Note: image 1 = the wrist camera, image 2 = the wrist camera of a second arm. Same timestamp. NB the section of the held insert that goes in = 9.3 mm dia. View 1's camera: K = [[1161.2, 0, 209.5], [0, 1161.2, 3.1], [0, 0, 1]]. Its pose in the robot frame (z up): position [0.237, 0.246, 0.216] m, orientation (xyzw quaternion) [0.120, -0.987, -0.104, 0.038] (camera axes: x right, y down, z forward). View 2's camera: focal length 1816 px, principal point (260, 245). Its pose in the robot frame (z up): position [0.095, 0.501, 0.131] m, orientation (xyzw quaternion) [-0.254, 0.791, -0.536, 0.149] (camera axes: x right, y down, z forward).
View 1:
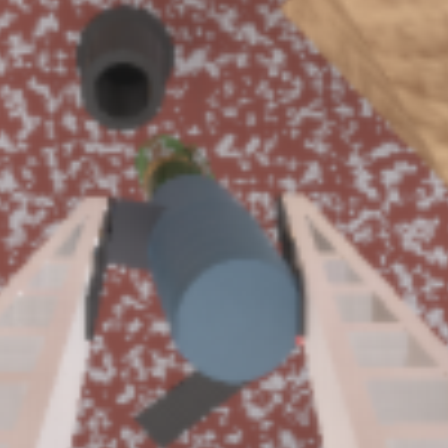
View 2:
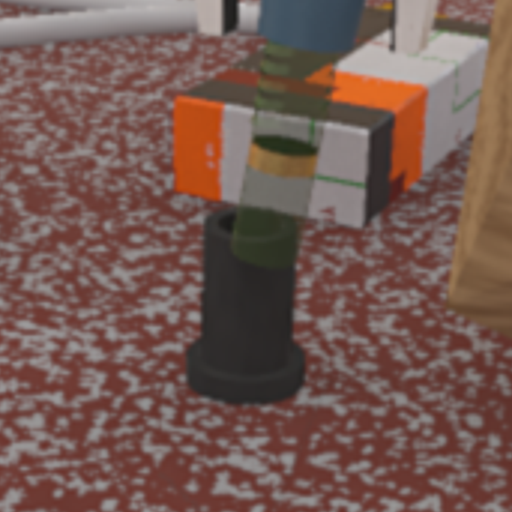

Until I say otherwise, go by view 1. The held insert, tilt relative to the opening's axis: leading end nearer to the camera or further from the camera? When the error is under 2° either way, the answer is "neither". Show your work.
Leading end at (162, 162)
50 mm back along its center line: (214, 268)
If it were straight, that would be at (167, 304)
The difference has a component of 34.3 px nearer to the camera
At about 7.6 px/mm, that's 34.3 / 7.6 = 4.5 mm
Its tail end leans asin(4.5 / 50) = 5° that way, so its leading end points further from the camera
Answer: Further

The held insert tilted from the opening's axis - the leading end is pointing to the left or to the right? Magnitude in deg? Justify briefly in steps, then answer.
Leading end at (162, 162)
50 mm back along its center line: (214, 268)
If it were straight, that would be at (167, 304)
The difference has a component of 46.3 px to the right
At about 8.2 px/mm, that's 46.3 / 8.2 = 5.6 mm
Its tail end leans asin(5.6 / 50) = 6° that way, so its leading end points to the left
Answer: 6° left

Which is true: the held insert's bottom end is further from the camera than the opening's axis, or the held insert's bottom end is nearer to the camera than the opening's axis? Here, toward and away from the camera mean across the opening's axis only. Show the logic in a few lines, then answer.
View 1: leading end at (162, 162), opening at (122, 91)
View 2: leading end at (264, 255), opening at (250, 223)
Let g be the gap along the axis, d the offset away from view 1's camera, and s the offset to the right in view 1
s ≈ 6.7 mm
In view 1 it looks 11.1 mm out along the axis: 0.29 g + 0.96 d - 0.06 s = 11.1
In view 2 it looks -4.2 mm out along the axis: 0.93 g - 0.35 d - 0.13 s = -4.2
Solving: g = 0.8 mm, d = 11.7 mm
Answer: Further

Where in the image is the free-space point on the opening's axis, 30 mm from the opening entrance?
(117, 154)

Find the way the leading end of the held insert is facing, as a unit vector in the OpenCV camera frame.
[-0.17, -0.12, 0.98]

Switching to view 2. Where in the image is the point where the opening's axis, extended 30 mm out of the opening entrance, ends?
(258, 20)

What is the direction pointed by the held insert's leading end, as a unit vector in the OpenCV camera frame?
[-0.17, 0.93, 0.34]

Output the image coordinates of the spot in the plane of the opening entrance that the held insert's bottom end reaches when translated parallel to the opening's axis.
(264, 260)

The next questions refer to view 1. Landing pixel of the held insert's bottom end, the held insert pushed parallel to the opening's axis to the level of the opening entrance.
(162, 160)

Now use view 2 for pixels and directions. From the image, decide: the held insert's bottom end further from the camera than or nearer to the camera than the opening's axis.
Nearer

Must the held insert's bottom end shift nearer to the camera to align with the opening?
No

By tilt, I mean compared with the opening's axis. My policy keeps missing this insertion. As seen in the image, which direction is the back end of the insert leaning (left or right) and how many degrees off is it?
Right, 8 degrees

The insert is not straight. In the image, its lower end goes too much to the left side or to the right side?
left
